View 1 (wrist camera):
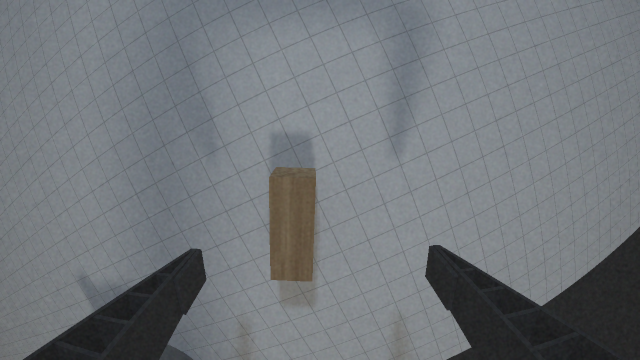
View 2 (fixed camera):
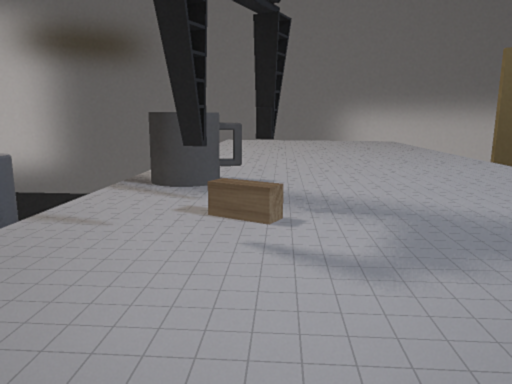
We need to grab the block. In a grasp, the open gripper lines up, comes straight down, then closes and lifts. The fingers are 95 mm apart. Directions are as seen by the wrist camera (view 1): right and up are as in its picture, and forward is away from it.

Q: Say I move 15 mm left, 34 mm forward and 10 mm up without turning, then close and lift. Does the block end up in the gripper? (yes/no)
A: yes

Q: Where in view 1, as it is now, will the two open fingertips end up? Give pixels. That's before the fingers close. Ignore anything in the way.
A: (200, 228) and (379, 227)

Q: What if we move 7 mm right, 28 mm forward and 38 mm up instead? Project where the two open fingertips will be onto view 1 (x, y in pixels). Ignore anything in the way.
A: (234, 176) and (423, 174)
